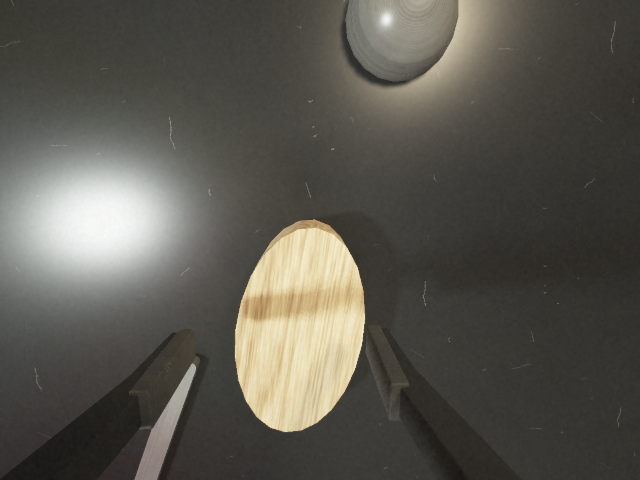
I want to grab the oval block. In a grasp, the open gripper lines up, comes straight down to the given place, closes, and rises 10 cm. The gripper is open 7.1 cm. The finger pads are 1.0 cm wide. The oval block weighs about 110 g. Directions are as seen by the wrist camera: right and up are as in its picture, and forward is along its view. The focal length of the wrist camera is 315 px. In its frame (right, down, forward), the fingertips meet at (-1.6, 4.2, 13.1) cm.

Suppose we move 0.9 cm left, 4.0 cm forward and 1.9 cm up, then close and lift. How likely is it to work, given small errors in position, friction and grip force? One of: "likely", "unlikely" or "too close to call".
unlikely

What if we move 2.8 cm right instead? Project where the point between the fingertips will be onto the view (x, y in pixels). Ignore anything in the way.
(347, 341)

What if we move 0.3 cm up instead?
(281, 334)

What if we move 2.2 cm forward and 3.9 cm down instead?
(286, 406)

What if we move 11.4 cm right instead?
(554, 341)

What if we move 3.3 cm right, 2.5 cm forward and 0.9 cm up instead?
(353, 306)

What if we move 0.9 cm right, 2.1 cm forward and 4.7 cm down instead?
(306, 423)

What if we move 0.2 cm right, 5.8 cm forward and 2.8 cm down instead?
(296, 357)
